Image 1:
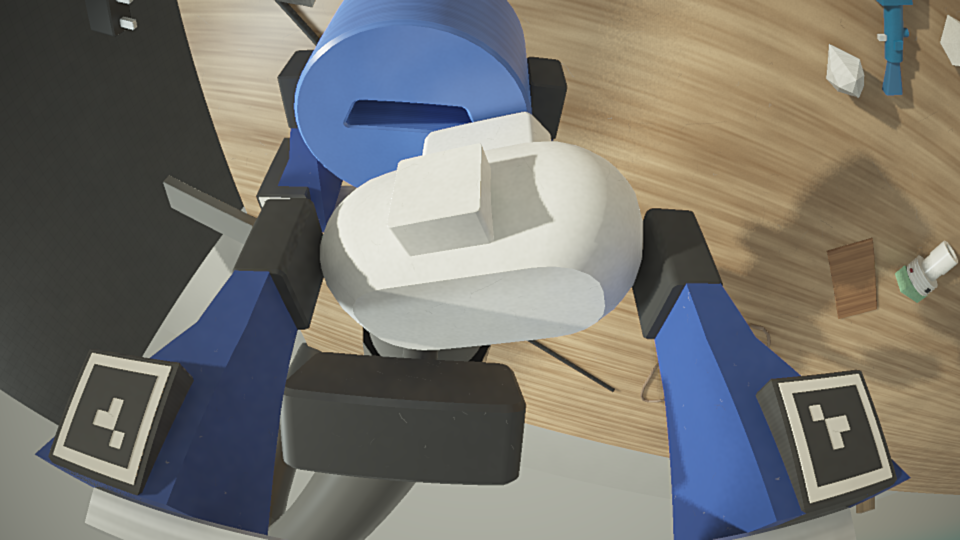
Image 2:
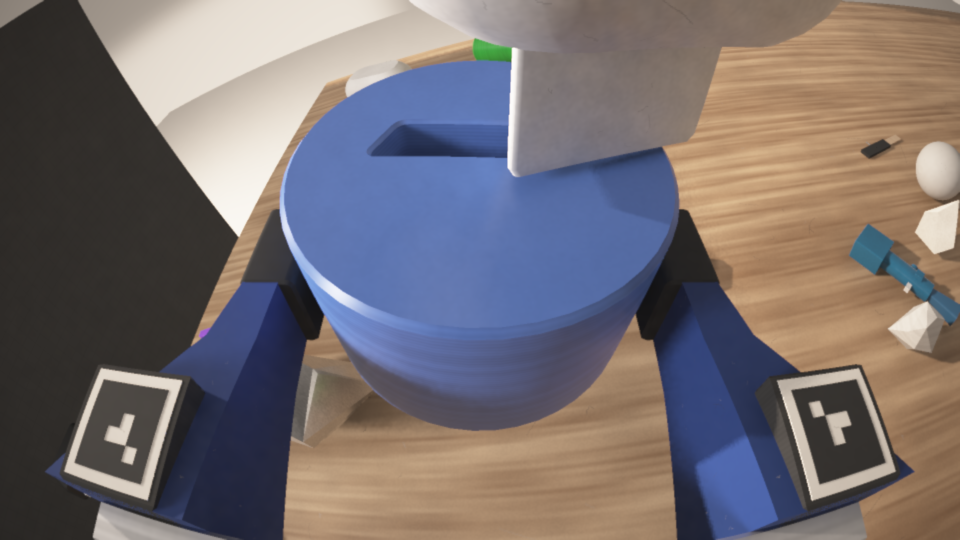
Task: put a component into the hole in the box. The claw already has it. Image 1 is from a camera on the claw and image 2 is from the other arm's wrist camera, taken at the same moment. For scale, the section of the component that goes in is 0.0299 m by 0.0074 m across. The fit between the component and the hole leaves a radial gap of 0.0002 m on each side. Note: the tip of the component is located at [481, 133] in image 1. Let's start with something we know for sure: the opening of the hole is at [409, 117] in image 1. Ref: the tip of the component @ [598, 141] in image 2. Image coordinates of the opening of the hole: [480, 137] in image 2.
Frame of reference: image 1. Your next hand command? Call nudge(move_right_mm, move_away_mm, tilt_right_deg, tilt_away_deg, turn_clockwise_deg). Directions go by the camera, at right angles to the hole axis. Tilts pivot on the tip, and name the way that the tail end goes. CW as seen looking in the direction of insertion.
nudge(-16.5, -1.2, 0, 2, 23)
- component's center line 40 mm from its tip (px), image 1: [477, 285]
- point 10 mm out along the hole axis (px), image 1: [403, 147]
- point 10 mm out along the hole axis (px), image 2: [479, 75]
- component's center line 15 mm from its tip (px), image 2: [617, 42]
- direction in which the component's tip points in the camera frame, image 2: [0.00, 0.62, 0.78]
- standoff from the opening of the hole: 1.5 mm
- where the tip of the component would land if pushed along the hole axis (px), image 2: [597, 150]
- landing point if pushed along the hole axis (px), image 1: [481, 129]
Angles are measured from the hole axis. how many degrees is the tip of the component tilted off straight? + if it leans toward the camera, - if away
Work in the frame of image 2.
+2°
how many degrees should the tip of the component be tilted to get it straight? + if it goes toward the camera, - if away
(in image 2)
-2°
